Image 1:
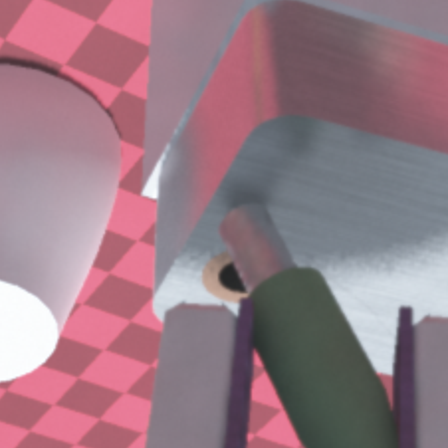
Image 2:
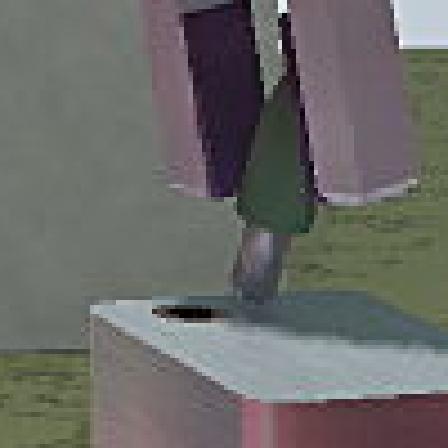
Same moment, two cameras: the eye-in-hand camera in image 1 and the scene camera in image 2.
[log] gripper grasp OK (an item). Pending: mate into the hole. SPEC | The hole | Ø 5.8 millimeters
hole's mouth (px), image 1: (244, 276)
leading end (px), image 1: (240, 216)
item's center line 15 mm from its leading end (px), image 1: (299, 331)
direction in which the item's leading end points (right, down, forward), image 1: [-0.41, -0.56, 0.72]
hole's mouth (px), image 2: (191, 313)
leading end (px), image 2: (251, 293)
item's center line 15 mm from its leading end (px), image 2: (281, 187)
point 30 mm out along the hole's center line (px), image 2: (187, 67)
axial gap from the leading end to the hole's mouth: 0.8 mm
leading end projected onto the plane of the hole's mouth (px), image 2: (251, 300)
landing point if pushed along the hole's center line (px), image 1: (240, 210)
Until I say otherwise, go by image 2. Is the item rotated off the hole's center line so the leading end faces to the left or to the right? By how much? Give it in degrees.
left, 14°
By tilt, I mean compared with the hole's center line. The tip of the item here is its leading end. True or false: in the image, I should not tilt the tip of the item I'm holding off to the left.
True
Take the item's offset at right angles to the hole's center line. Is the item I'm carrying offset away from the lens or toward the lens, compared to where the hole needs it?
It's offset away from the lens.
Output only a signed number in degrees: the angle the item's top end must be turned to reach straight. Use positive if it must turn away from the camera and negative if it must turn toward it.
15
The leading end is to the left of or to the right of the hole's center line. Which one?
right
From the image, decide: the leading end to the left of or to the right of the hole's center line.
right
